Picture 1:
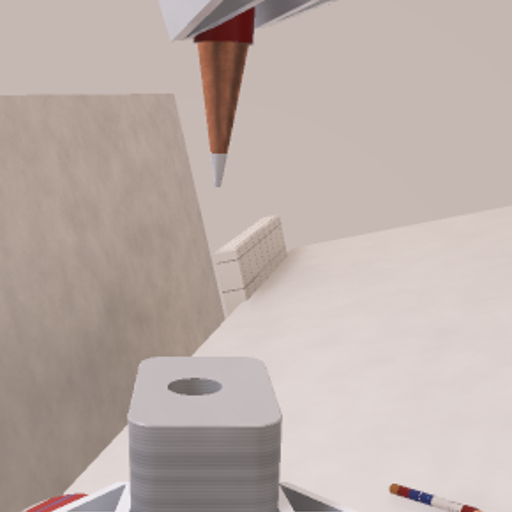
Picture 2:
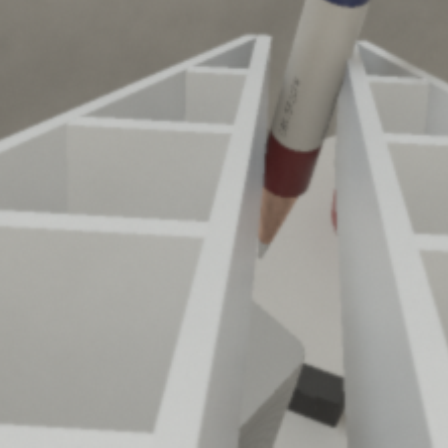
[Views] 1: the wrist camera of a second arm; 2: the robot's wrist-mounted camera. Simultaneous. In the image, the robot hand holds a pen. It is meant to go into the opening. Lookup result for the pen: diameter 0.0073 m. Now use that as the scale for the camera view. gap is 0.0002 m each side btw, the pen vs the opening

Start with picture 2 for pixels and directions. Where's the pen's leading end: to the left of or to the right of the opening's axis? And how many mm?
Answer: right, 3.5 mm
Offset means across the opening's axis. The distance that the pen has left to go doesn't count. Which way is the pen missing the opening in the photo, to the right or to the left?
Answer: It's missing it to the right.
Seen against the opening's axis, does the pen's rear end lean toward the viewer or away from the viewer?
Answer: toward
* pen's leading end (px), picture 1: (217, 187)
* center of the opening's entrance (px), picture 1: (194, 386)
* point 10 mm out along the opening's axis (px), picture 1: (195, 316)
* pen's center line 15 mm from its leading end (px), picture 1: (222, 60)
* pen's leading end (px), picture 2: (260, 256)
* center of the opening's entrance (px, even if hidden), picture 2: (205, 364)
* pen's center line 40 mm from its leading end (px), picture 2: (323, 46)
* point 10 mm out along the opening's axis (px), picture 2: (216, 325)
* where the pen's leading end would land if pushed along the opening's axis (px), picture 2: (227, 369)
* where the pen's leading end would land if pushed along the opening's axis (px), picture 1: (215, 382)
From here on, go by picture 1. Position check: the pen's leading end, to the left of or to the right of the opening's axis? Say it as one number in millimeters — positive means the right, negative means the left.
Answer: 2.9
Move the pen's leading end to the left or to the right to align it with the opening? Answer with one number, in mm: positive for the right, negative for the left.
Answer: -2.9
